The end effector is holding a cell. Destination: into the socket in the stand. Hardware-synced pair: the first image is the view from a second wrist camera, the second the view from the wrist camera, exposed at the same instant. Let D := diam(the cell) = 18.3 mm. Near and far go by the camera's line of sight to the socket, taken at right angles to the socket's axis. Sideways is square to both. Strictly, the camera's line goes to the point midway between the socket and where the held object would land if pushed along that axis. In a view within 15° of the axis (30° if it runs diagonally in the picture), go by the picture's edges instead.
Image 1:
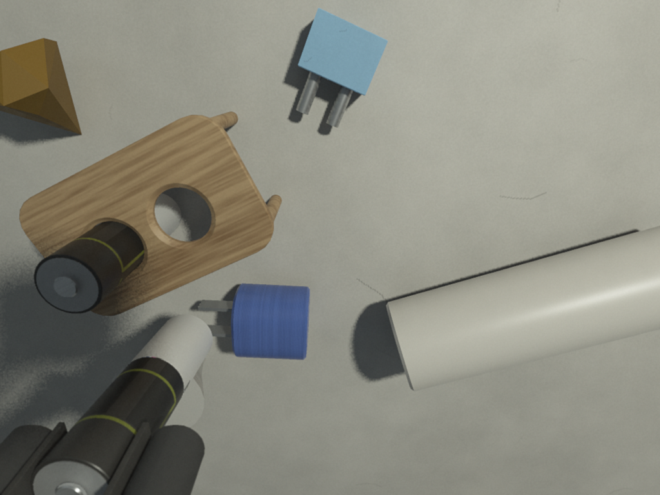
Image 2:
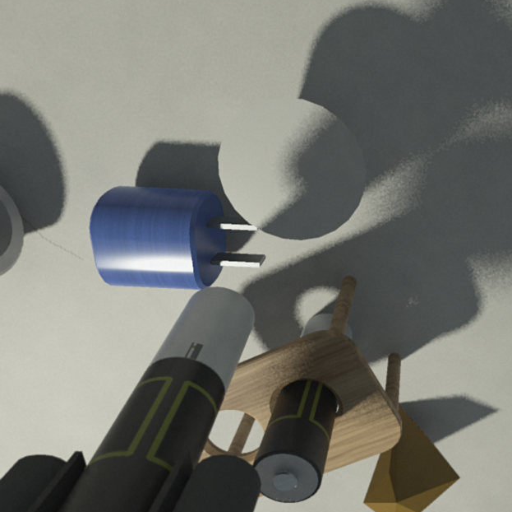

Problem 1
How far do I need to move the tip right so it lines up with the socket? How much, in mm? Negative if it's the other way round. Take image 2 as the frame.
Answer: 19.4

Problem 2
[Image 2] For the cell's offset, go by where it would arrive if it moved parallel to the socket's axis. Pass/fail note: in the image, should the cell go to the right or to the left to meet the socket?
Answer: To the right

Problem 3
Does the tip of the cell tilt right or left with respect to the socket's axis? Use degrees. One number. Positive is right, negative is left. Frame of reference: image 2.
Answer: -4

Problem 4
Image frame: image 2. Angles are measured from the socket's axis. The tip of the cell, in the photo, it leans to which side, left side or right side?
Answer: left

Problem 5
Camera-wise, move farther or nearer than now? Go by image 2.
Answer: Farther

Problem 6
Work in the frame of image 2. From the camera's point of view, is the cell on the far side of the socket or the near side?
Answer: The near side

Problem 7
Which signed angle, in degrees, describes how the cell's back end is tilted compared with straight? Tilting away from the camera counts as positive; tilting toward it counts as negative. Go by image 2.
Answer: +4°

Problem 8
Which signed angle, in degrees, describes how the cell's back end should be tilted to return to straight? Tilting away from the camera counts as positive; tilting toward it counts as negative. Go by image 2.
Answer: -4°
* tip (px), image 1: x=187, y=336
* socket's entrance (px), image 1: x=181, y=217
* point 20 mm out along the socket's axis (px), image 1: x=156, y=239
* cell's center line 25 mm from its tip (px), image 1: x=157, y=378
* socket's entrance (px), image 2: x=232, y=436
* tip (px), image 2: x=221, y=313
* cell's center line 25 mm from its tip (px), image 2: x=188, y=379
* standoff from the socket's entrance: 1.0 mm
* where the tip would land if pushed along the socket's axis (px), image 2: x=222, y=311
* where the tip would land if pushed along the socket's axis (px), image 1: x=188, y=335

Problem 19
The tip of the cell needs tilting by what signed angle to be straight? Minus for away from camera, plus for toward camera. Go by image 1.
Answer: +3°

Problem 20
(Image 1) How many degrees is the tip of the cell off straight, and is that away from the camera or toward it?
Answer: 3°, away from the camera
